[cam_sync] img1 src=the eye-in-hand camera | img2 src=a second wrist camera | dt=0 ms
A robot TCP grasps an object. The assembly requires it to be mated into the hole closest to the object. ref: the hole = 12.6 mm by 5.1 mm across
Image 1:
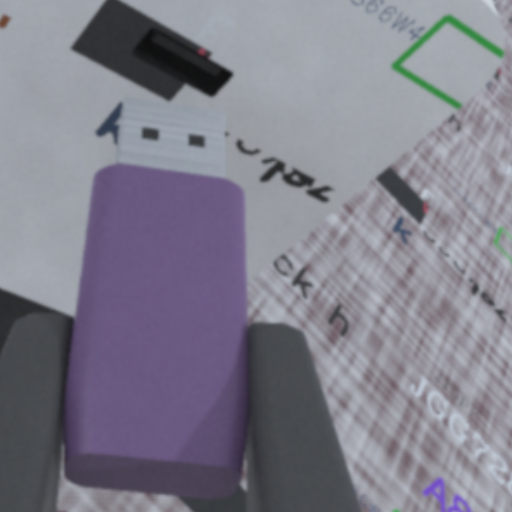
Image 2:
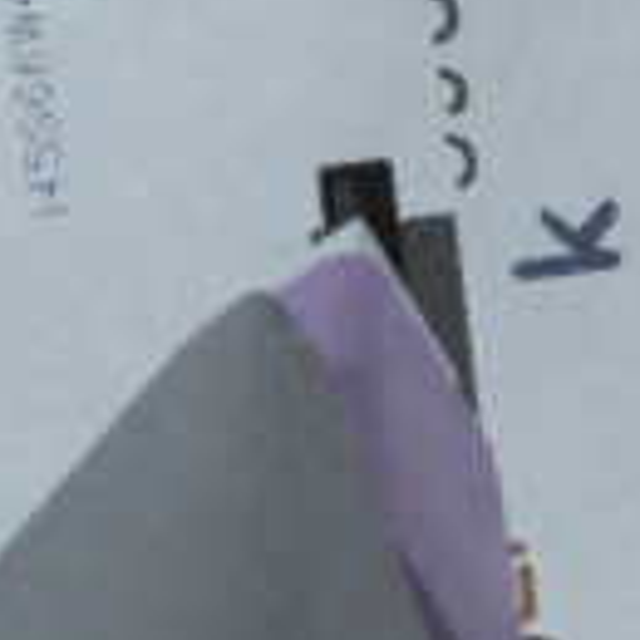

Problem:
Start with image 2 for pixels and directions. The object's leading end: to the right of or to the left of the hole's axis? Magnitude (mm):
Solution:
1 mm right
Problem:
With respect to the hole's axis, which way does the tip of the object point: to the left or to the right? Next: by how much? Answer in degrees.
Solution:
2 degrees left
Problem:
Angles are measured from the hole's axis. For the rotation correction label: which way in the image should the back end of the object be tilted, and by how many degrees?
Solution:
Left, 2°
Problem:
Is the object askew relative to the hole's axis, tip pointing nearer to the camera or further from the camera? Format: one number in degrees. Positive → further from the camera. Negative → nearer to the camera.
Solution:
1
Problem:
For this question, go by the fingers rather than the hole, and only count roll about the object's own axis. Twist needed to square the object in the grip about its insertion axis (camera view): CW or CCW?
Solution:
CCW
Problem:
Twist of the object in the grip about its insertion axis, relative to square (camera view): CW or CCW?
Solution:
CW
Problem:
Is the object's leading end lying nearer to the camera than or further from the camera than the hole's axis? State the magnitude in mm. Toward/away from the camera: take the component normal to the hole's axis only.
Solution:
0 mm
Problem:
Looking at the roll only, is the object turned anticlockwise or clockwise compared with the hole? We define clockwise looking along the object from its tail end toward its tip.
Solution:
anticlockwise
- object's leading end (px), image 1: [172, 116]
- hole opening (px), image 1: [183, 63]
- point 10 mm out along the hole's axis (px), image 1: [181, 117]
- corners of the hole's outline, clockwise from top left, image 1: [151, 26], [235, 73], [212, 98], [129, 53]
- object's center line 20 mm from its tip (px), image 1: [165, 250]
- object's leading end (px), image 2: [378, 315]
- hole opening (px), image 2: [365, 254]
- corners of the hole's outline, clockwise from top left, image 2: [315, 166], [392, 156], [414, 341], [338, 352]
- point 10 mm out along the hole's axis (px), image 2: [361, 311]
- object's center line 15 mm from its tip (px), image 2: [381, 411]
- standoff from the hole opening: 9 mm
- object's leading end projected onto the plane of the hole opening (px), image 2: [380, 262]
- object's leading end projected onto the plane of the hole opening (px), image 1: [174, 66]
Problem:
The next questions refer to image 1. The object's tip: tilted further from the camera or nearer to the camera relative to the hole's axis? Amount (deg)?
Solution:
2 degrees nearer
